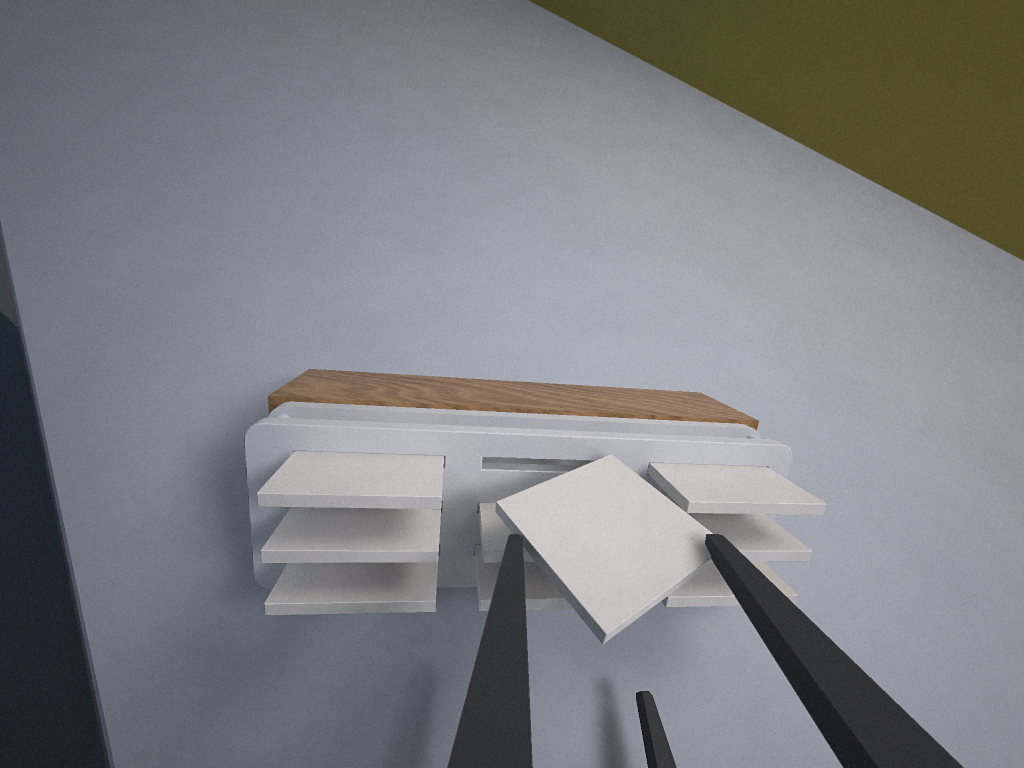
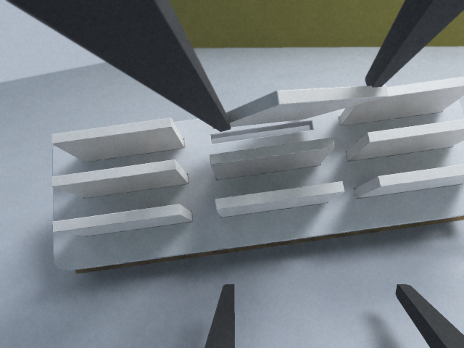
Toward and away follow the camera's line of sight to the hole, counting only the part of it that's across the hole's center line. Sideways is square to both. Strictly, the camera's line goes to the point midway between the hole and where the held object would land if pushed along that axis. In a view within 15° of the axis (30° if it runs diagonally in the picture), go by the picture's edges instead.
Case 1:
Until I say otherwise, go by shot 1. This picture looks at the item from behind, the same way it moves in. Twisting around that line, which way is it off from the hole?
Counterclockwise.
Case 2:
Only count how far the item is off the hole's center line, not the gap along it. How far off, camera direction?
1.5 mm too close to the camera.
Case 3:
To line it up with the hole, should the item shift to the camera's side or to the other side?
the other side
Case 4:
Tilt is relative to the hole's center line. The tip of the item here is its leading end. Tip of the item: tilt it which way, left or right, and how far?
17.1° to the right
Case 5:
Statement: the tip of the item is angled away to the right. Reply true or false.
false
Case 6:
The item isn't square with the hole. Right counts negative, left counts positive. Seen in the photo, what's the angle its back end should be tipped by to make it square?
17.1°
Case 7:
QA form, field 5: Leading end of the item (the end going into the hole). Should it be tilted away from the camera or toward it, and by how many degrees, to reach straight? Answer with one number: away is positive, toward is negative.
27.2°
